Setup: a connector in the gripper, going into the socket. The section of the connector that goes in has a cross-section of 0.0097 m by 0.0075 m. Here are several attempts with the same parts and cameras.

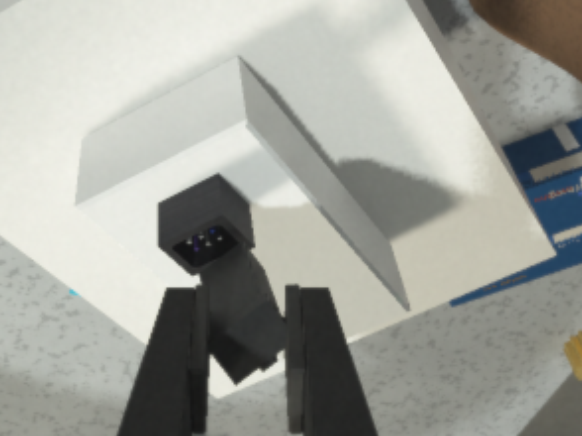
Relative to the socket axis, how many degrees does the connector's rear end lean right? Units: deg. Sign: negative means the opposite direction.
4
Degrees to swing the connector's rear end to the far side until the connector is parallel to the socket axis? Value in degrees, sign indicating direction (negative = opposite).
28
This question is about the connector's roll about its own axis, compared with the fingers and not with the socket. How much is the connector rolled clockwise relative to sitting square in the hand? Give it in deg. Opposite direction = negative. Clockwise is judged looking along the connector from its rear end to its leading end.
-35
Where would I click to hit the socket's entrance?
[206, 246]
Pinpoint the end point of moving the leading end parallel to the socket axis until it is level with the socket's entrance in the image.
[229, 246]

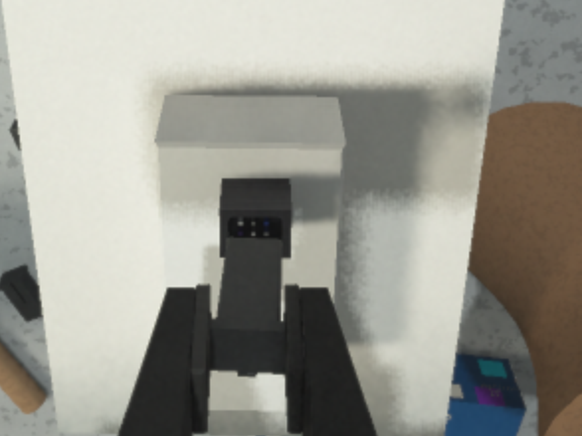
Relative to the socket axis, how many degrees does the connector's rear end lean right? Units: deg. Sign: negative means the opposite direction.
-3
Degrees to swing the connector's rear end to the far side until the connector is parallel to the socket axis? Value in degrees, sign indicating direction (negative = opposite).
4
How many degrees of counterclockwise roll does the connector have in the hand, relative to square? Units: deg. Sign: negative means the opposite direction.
0
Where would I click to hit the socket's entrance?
[255, 234]
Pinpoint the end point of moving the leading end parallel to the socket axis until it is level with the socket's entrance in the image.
[255, 211]

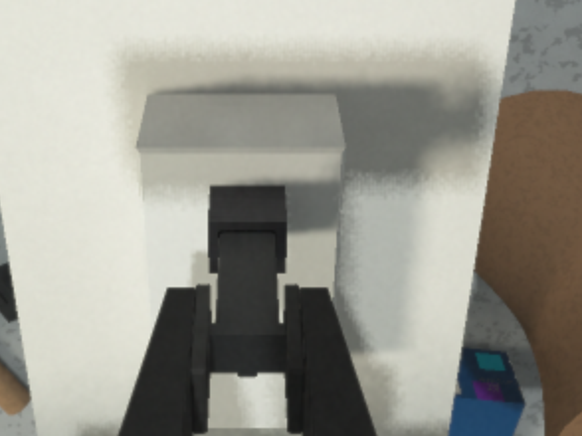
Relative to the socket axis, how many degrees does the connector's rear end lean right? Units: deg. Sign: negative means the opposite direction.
0
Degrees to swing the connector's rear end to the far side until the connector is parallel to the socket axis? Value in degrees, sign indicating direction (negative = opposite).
0
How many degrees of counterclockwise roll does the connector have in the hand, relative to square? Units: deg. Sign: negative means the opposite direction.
0
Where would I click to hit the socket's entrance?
[247, 248]
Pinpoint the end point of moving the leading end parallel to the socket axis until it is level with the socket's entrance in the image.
[247, 248]

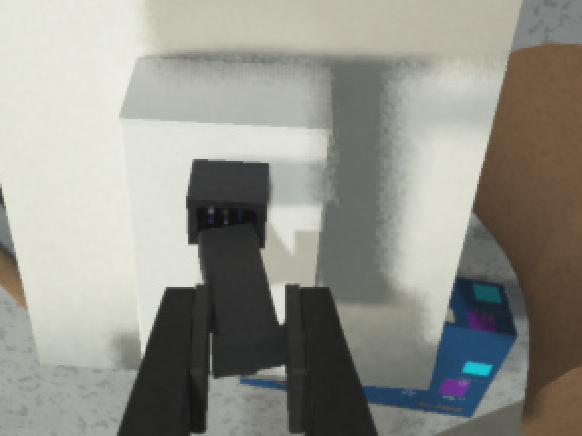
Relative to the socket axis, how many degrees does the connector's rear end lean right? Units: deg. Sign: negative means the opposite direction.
15
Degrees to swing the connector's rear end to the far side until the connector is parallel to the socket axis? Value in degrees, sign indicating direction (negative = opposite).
-1
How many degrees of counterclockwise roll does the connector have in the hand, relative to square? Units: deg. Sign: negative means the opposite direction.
-2
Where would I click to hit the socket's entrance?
[226, 224]
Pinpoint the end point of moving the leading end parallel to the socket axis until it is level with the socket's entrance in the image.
[226, 232]
